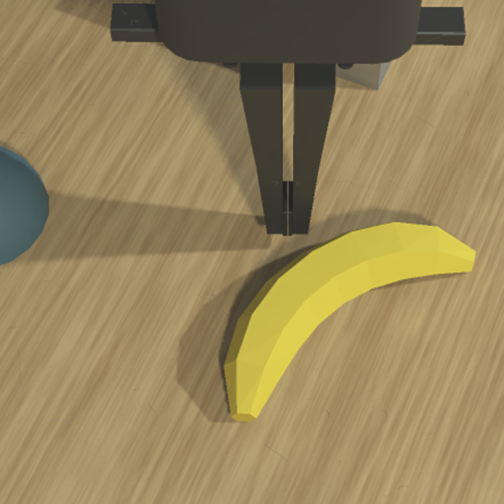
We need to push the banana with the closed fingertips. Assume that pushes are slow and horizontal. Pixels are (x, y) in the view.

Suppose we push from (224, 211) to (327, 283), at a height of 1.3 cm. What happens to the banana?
It slides along with almost no turn.
